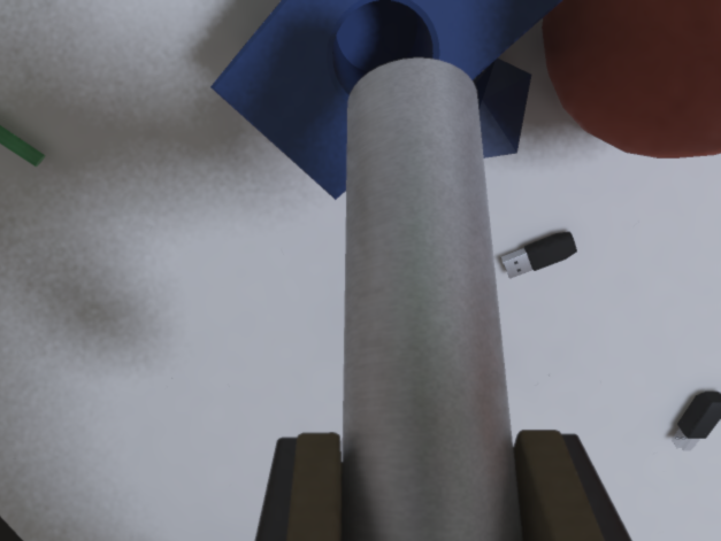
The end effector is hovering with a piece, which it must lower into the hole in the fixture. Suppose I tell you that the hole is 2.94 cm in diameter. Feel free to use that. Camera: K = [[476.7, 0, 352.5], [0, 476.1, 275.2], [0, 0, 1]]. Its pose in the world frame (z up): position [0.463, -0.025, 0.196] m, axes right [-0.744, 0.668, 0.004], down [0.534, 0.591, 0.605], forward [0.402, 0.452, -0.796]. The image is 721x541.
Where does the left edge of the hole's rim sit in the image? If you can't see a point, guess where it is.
(332, 58)
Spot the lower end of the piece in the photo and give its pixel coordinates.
(411, 107)
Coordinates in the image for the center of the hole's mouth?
(383, 58)
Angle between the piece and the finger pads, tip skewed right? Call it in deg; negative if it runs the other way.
1
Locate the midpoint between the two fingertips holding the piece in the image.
(425, 454)
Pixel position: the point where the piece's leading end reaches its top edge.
(419, 58)
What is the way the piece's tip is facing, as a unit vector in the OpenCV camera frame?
[0.01, -0.94, 0.35]
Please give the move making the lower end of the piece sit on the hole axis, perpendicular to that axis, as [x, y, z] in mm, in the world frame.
[3.4, -1.0, 0.0]
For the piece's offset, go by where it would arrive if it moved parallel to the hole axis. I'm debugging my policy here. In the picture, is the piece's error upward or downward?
Upward
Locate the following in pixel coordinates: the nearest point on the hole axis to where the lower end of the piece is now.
(395, 115)
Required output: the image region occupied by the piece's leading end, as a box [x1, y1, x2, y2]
[347, 58, 476, 146]
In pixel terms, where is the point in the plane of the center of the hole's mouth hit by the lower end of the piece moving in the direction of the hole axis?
(394, 53)
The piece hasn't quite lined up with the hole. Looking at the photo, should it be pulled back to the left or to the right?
It should be pulled back to the left.
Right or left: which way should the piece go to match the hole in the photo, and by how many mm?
Left, 3.2 mm
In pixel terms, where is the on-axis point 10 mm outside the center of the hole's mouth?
(385, 67)
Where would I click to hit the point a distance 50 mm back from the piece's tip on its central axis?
(421, 347)
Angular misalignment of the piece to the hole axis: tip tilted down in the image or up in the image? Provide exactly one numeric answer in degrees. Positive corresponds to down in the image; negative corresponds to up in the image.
-32
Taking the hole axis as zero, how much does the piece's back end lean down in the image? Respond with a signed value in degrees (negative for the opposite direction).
32
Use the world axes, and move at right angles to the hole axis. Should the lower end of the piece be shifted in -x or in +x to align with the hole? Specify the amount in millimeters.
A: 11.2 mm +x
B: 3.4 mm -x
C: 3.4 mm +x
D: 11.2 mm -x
C
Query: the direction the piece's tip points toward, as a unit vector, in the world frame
[-0.37, -0.39, -0.84]
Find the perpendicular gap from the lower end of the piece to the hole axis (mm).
3.5 mm
